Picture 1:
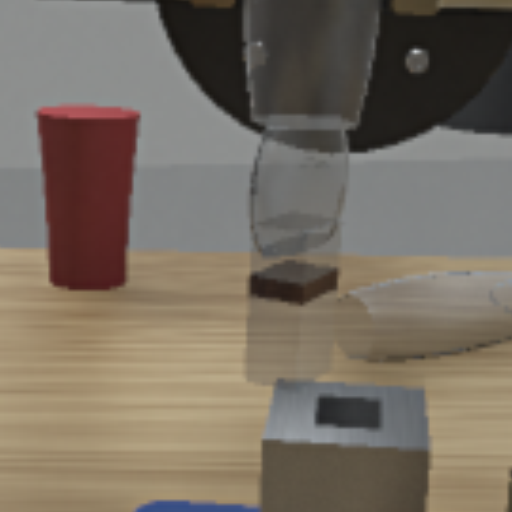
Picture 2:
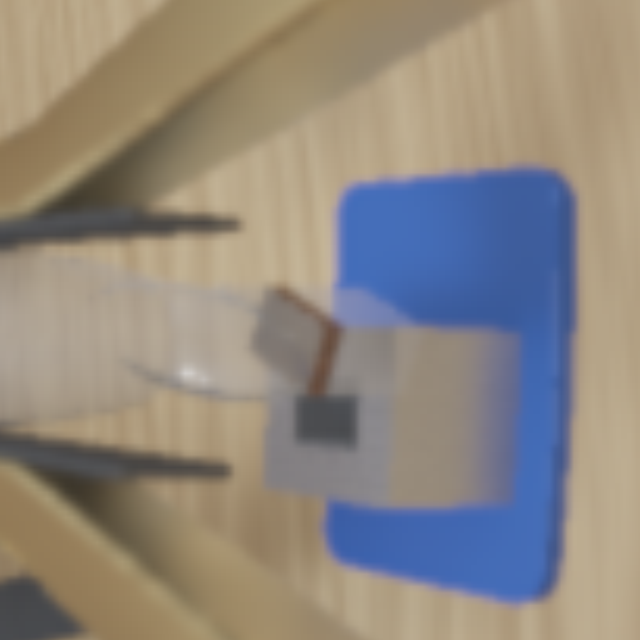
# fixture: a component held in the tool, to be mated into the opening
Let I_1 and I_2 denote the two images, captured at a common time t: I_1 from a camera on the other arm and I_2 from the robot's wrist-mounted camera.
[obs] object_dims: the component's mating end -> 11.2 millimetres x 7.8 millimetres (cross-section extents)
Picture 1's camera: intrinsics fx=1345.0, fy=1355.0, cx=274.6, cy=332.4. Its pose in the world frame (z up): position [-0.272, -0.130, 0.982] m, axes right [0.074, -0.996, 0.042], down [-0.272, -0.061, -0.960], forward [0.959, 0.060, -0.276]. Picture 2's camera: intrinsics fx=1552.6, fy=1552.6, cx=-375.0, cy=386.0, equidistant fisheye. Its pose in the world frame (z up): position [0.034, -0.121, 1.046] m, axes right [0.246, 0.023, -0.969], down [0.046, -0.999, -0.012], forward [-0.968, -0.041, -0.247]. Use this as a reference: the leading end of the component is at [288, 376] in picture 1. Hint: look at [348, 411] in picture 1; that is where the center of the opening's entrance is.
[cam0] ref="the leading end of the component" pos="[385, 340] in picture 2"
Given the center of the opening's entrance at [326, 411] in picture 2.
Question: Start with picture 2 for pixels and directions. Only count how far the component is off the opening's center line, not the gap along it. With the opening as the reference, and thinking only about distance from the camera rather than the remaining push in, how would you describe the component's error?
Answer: Closer to the camera than the target

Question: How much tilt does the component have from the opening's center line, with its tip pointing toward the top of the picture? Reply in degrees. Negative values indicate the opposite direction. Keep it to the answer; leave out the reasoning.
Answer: 1.1

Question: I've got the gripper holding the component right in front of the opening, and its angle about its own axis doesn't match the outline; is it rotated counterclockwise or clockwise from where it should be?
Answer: It's rotated 22.5° clockwise from where it should be.

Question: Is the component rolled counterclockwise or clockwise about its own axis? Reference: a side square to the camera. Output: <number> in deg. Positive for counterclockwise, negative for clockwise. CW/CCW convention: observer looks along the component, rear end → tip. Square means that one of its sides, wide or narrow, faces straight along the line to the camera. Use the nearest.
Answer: -23.2

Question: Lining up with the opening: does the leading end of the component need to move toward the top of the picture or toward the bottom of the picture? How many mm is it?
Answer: 8.2 mm down

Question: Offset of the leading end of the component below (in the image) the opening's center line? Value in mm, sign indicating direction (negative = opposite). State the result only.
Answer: -8.2
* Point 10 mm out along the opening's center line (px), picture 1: [353, 336]
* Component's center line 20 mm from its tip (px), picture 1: [297, 232]
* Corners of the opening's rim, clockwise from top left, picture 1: [317, 395], [381, 399], [381, 429], [313, 425]
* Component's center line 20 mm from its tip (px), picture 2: [246, 338]
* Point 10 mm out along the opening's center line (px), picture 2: [260, 411]
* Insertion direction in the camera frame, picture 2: [0.97, 0.01, 0.25]
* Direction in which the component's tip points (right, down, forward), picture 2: [0.97, -0.01, 0.24]
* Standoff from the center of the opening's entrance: 0.7 mm
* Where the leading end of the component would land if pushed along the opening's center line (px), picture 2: [390, 340]
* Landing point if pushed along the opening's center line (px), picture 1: [287, 381]
